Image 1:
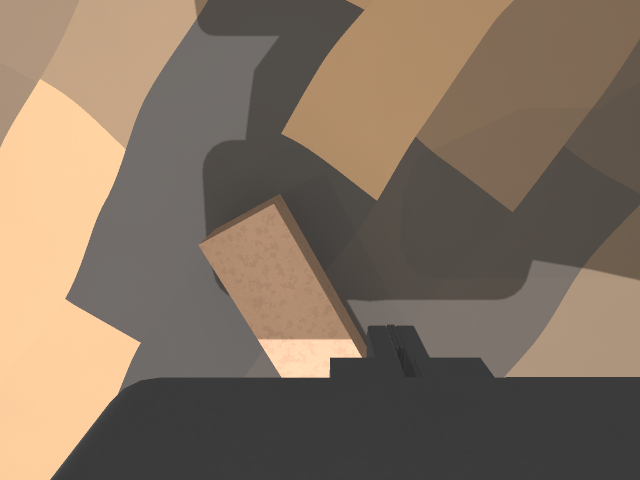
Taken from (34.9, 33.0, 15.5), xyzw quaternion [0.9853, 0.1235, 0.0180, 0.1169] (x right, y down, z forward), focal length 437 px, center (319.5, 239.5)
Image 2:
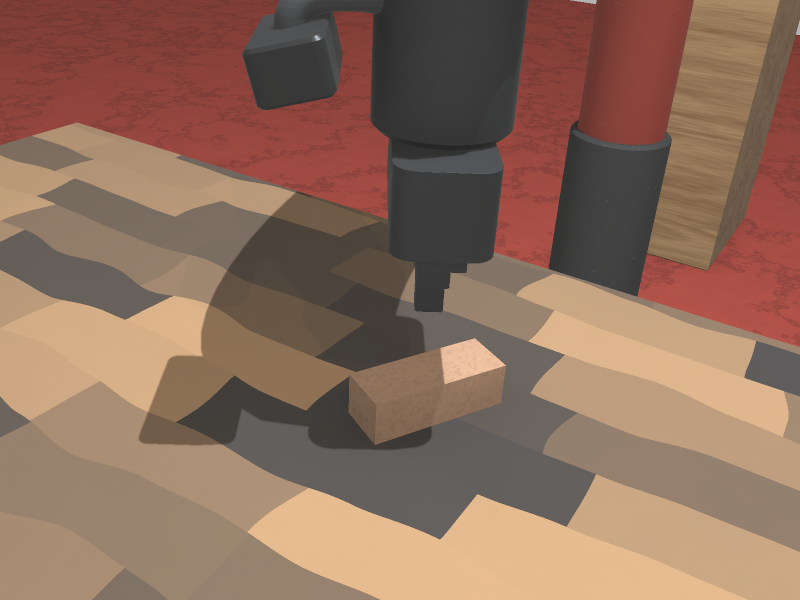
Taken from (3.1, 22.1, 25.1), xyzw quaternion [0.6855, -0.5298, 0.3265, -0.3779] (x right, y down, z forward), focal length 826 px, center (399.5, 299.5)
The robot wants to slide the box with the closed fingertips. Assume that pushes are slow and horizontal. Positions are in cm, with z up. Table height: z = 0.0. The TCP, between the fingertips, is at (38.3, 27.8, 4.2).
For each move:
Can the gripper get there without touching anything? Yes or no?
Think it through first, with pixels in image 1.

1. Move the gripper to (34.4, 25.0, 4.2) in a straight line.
Path of the gripper's tip: (389, 346) to (234, 403)
Height above the table: 4.2 cm to 4.2 cm
Nothing is in the way.
Answer: Yes
